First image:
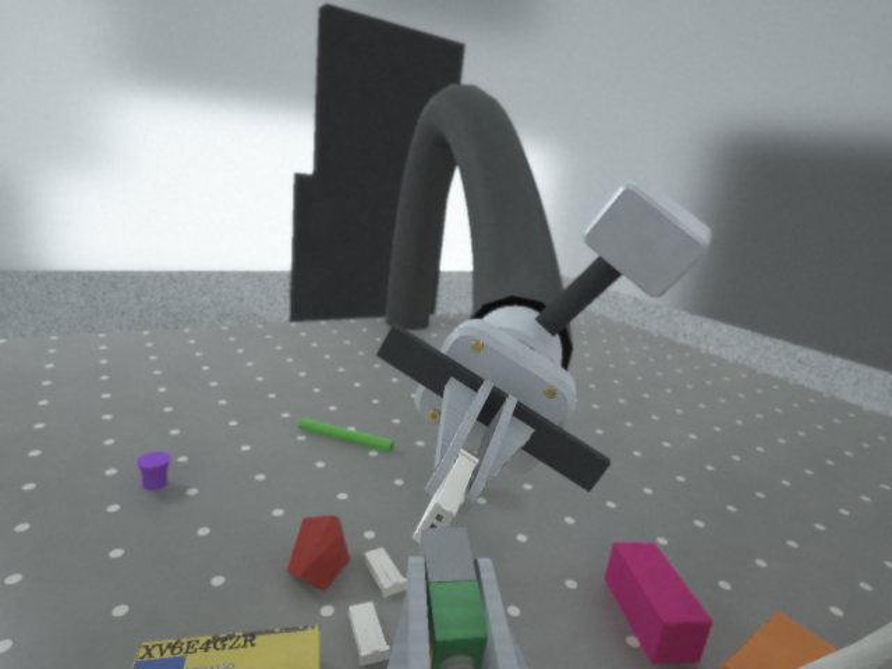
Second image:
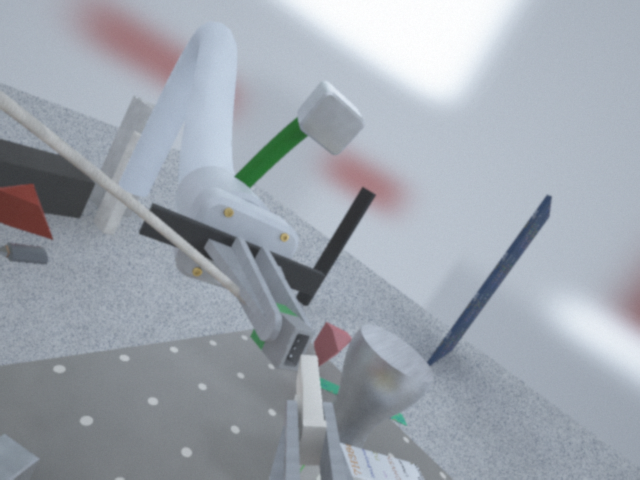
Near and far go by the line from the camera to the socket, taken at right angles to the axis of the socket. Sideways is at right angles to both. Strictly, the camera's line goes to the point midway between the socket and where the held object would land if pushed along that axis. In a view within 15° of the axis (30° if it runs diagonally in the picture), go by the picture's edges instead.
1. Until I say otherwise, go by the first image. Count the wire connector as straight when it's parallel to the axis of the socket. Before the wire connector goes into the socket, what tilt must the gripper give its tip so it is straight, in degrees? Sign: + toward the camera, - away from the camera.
-21.0°
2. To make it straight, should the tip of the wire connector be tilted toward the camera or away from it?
The tip should be tilted 21.0° away from the camera.
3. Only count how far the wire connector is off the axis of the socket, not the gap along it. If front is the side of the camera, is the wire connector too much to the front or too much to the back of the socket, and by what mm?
Too much to the back, 2.2 mm.
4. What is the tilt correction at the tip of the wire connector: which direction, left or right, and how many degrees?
Right, 18.7°
